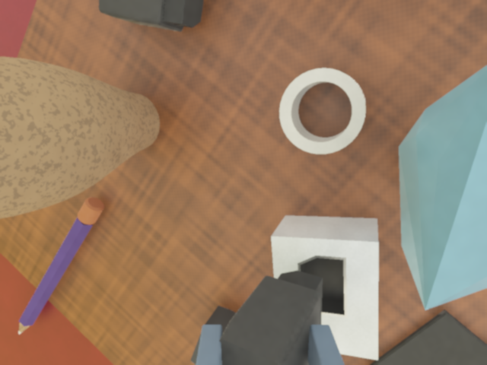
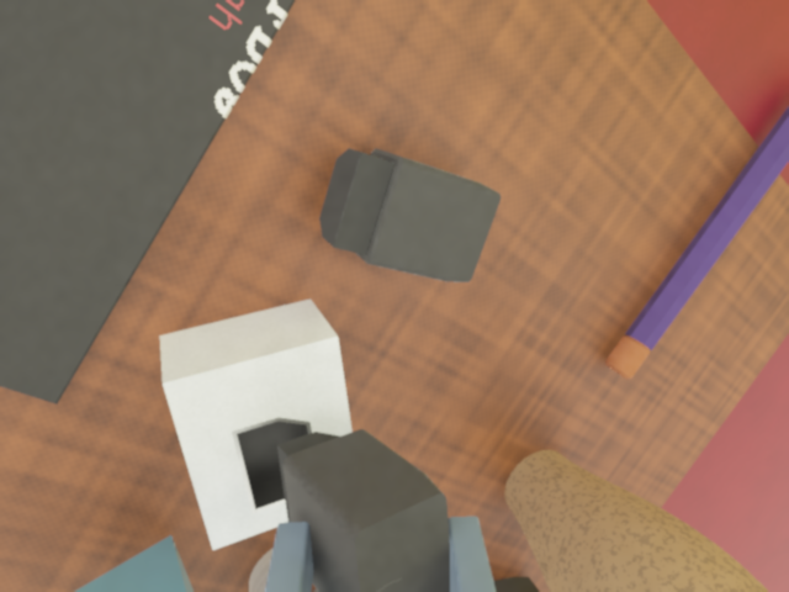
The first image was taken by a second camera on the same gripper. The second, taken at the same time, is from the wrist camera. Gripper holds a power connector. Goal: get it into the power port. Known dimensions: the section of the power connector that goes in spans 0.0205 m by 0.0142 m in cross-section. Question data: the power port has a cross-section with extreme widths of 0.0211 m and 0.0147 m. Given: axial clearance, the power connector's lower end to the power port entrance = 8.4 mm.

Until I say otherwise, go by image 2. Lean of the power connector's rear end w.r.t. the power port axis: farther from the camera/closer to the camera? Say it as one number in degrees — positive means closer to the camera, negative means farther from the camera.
6

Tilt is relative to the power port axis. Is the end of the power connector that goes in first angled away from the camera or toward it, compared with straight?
away

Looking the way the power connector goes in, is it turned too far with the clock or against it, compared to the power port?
With it

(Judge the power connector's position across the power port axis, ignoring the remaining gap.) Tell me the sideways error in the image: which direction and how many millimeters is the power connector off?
Right, 5.7 mm
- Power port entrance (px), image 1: [322, 285]
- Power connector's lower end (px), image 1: [301, 296]
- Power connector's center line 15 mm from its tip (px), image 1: [283, 327]
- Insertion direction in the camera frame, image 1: [0.34, -0.24, 0.91]
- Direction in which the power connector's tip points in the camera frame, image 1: [0.51, -0.36, 0.78]
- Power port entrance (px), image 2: [279, 461]
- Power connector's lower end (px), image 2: [314, 477]
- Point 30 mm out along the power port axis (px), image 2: [314, 563]
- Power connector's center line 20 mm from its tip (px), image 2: [360, 524]
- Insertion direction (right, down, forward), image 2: [-0.38, -0.34, 0.86]
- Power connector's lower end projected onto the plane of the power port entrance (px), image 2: [304, 454]
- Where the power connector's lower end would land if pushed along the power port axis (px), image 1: [305, 283]

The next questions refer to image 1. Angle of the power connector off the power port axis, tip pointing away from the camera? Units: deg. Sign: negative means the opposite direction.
-11

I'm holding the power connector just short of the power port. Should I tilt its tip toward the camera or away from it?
Away from the camera.

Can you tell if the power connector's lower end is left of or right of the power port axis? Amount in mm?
5.5 mm left

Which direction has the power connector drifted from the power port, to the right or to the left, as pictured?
It has drifted to the left.
